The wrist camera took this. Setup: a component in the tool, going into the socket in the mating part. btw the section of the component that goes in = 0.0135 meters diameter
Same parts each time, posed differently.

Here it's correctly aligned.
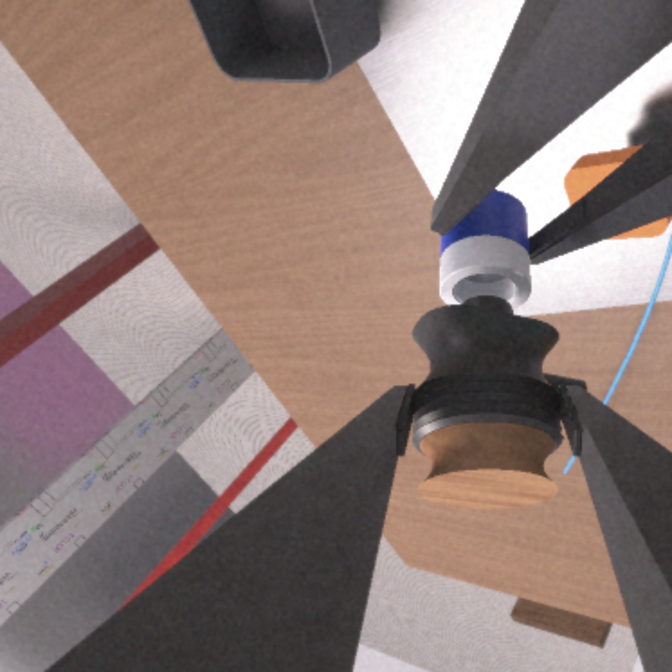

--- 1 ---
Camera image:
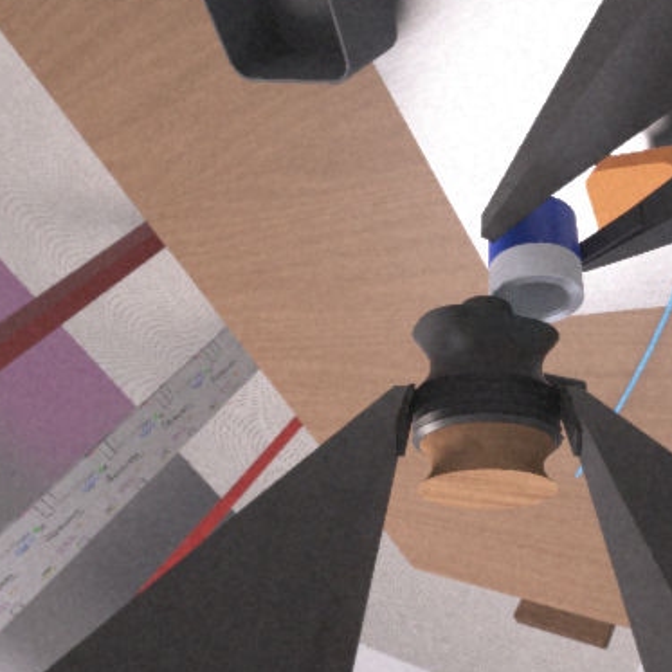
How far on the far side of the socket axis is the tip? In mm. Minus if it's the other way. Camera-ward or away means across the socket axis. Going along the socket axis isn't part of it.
3

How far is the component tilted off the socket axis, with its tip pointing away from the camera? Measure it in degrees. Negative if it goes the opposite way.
0

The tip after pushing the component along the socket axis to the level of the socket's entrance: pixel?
(485, 308)

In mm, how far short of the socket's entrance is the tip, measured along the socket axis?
0 mm
